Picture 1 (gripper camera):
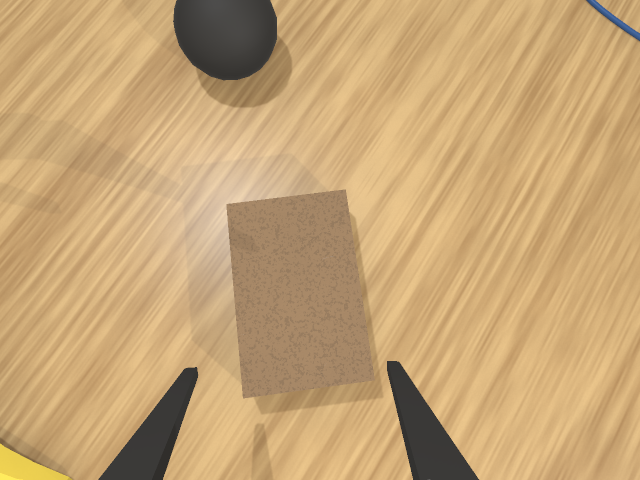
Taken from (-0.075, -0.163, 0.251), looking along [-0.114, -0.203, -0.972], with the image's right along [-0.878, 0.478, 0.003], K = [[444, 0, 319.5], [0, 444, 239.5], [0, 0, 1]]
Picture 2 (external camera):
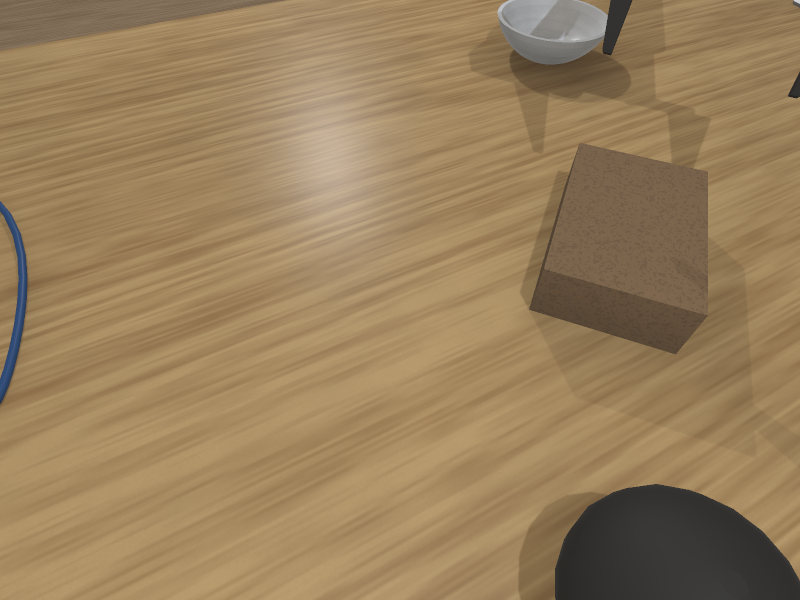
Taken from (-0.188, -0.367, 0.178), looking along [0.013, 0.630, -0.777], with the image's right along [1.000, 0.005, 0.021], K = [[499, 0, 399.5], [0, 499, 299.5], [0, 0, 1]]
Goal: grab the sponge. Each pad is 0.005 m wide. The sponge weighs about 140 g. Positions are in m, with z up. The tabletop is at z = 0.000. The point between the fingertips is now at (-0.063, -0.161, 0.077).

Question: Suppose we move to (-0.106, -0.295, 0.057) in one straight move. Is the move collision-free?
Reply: Yes.
